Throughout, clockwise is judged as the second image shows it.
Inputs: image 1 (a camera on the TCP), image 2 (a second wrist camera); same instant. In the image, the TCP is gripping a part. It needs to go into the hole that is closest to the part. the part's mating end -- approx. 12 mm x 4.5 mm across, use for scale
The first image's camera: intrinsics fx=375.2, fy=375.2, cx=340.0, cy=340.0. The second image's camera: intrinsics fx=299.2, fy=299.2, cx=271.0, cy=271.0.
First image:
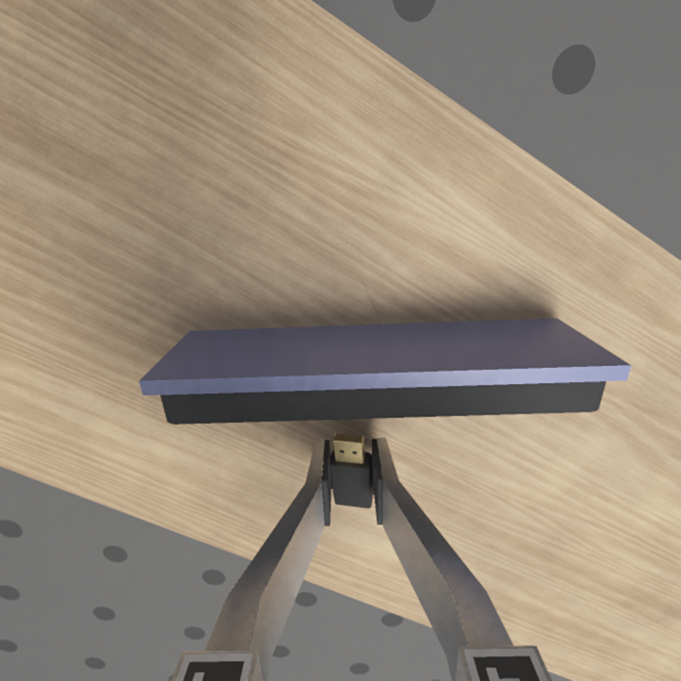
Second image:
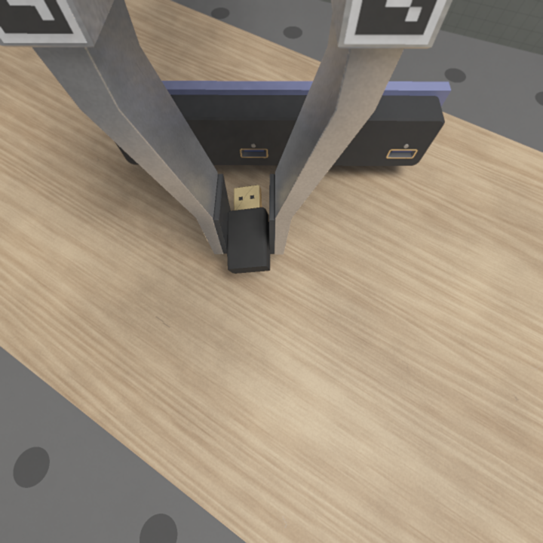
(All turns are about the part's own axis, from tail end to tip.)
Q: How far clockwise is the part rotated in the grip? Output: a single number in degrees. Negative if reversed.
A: -11
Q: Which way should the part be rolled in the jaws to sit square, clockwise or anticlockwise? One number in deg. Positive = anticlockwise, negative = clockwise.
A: -11
